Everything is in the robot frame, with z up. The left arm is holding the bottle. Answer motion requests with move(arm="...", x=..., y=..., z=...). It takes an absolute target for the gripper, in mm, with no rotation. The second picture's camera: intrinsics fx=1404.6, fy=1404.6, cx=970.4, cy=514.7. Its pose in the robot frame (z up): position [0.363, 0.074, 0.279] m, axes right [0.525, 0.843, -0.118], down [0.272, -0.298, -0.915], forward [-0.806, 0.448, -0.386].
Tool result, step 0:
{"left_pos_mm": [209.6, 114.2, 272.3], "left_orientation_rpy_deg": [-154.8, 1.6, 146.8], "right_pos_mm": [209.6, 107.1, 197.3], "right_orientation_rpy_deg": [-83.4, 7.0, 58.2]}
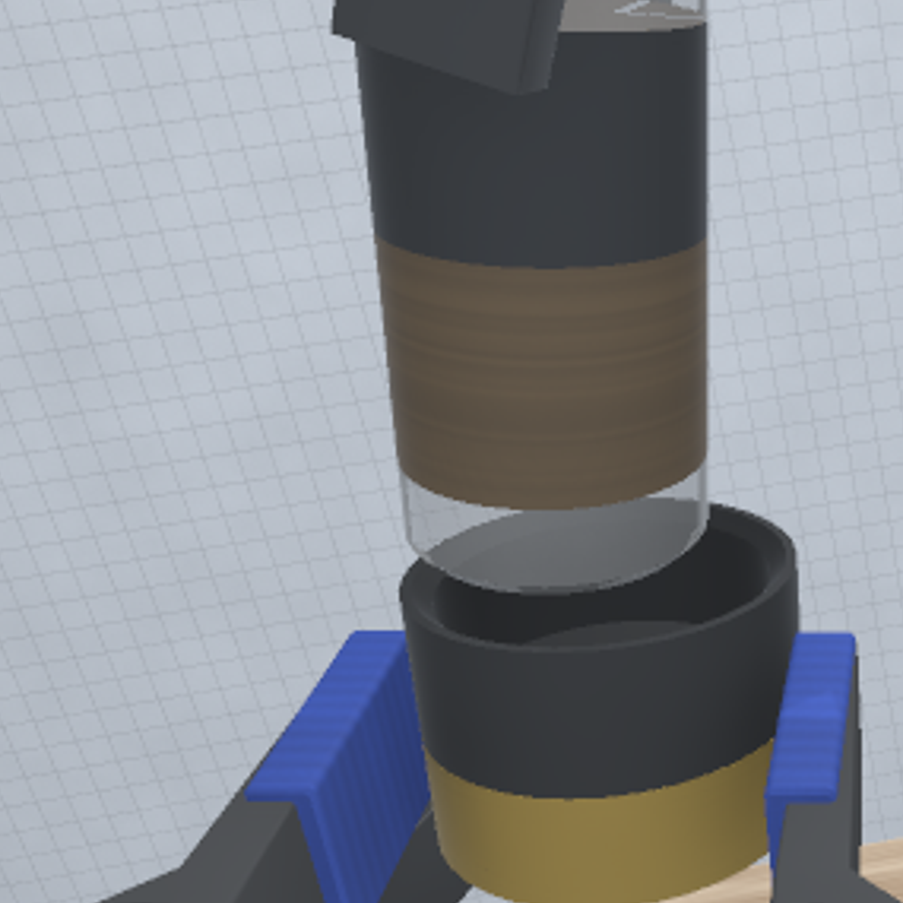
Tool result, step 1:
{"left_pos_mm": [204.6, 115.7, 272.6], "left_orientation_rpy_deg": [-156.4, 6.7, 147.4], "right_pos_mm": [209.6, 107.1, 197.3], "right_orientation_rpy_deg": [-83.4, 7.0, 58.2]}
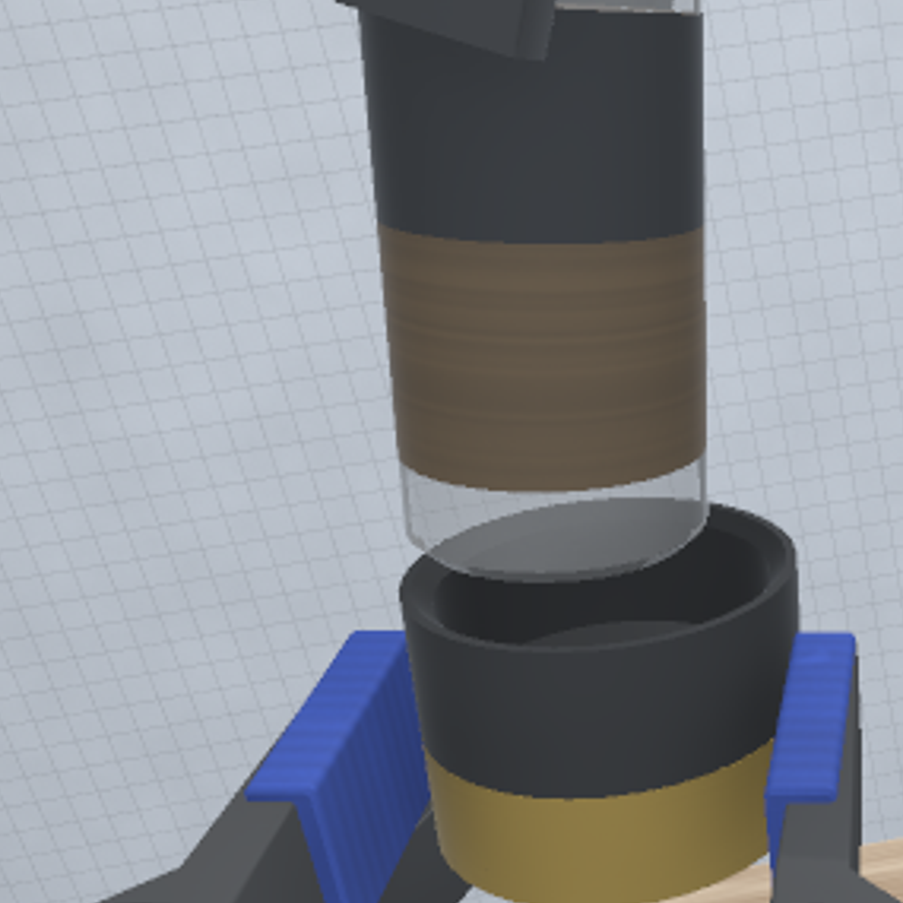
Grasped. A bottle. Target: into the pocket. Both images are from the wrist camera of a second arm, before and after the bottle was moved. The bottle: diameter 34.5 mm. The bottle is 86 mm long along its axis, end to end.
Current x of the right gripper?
209.6
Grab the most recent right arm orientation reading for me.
[-83.4, 7.0, 58.2]
